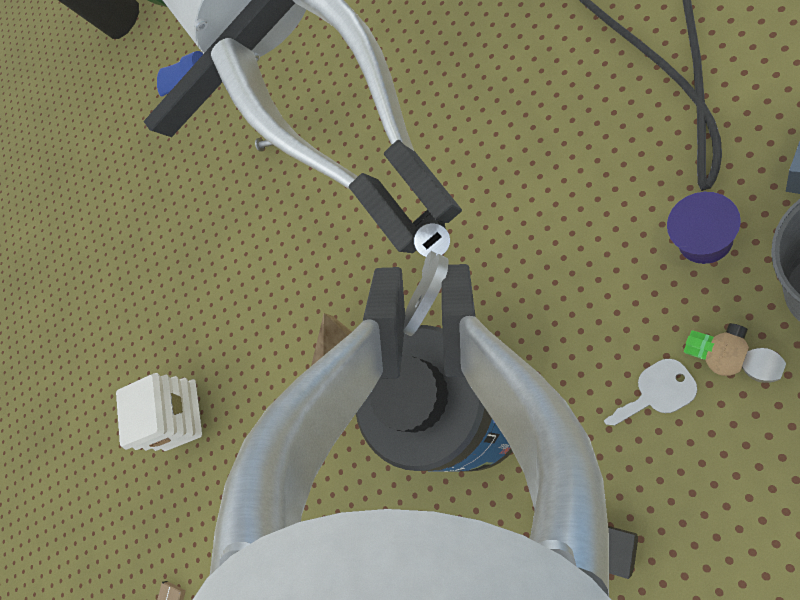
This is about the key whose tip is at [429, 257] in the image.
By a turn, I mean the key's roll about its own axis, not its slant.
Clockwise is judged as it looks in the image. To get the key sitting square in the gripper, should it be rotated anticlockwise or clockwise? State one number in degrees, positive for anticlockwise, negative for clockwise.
30.8
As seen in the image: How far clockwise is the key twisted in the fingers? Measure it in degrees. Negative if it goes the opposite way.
30.8
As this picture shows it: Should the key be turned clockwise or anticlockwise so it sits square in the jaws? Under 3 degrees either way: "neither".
anticlockwise
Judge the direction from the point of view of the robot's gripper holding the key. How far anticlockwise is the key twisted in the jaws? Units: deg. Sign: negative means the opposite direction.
-30.8
